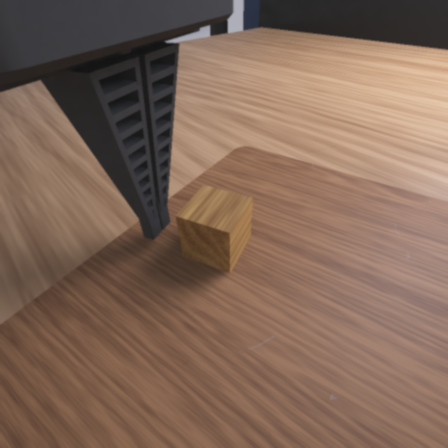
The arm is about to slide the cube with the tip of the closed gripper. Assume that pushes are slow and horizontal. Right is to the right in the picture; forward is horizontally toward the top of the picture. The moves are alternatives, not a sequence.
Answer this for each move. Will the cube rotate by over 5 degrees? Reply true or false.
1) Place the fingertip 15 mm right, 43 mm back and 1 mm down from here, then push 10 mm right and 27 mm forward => true
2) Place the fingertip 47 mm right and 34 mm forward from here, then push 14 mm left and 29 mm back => true
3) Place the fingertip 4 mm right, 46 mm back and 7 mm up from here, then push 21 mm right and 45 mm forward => true
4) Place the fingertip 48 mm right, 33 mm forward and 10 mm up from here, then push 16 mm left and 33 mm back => true
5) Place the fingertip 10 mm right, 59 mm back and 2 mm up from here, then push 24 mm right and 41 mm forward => false
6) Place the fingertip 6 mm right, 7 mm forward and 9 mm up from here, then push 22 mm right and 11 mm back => false
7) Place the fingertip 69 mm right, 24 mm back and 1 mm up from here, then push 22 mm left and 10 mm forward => false
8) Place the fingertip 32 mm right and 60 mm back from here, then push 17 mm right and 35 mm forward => true
